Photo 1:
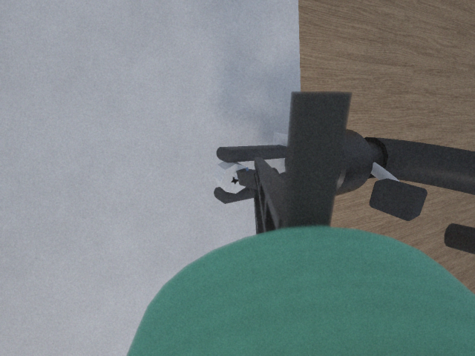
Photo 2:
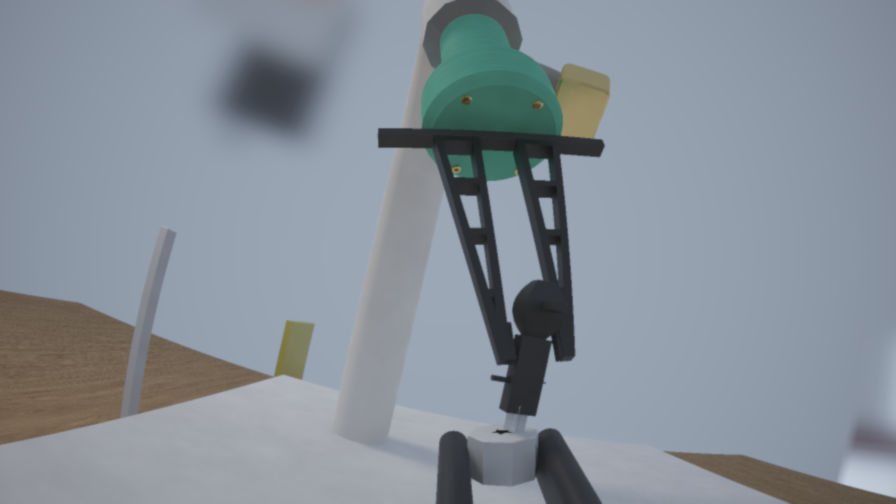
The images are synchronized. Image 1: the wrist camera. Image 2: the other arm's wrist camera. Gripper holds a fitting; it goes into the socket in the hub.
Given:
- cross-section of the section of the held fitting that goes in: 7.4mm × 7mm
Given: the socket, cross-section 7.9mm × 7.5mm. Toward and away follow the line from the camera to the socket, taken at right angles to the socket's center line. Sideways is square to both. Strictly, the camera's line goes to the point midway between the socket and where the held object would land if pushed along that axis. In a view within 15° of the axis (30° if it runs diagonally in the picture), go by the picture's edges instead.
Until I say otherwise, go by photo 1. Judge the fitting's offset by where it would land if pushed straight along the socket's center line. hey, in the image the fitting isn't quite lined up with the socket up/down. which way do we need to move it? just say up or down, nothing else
down

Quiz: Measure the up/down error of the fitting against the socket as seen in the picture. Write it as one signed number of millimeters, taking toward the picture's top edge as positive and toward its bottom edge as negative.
+4.1 mm

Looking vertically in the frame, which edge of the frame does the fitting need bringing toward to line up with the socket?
The bottom edge

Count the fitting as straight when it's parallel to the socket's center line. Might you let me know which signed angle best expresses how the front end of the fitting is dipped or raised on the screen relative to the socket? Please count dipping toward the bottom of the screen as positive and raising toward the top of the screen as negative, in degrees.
+10°

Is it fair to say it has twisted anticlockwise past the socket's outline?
Yes

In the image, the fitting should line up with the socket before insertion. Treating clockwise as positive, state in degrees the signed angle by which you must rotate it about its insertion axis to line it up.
+8°

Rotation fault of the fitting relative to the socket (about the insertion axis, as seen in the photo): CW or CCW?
CCW

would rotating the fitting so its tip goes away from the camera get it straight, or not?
no

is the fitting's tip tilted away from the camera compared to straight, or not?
yes
